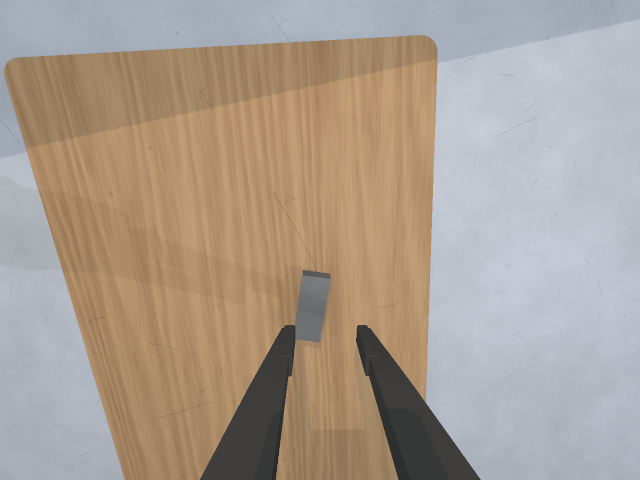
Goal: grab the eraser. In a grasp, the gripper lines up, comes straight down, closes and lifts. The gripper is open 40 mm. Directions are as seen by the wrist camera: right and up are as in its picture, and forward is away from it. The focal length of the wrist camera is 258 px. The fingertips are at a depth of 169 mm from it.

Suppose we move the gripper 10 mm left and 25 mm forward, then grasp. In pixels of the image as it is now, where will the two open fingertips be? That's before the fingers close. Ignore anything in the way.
(285, 321) and (338, 321)

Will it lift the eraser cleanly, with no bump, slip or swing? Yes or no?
Yes
